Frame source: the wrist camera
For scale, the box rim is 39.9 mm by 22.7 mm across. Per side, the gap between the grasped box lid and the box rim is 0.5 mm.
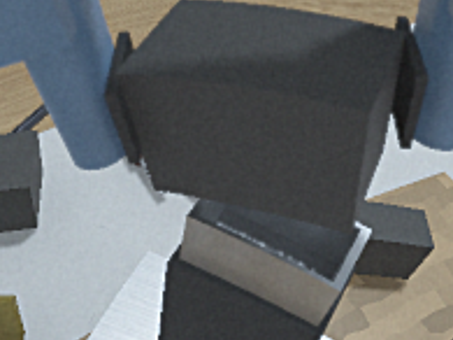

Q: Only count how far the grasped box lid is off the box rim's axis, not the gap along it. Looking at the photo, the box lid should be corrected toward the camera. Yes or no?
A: Yes
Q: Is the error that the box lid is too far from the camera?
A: Yes
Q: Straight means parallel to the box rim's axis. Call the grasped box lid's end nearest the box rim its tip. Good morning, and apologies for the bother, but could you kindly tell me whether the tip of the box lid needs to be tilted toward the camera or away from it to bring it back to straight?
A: Toward
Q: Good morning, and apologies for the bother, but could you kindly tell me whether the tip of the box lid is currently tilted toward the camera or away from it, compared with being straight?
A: Away
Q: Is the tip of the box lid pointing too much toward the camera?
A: No
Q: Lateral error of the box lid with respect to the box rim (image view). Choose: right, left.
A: Left
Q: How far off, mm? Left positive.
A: 7 mm
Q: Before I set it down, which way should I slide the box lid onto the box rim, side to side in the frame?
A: Right
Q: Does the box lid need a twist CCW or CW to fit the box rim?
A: It needs a 5° twist CW.
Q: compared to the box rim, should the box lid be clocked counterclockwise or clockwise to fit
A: clockwise
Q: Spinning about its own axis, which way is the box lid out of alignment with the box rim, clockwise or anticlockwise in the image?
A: It's out anticlockwise.
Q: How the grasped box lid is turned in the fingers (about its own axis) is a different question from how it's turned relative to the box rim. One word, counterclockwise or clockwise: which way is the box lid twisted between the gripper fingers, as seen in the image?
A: clockwise
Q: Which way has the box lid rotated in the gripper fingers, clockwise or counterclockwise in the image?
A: Clockwise
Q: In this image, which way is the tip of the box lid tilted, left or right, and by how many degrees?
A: Right, 14 degrees
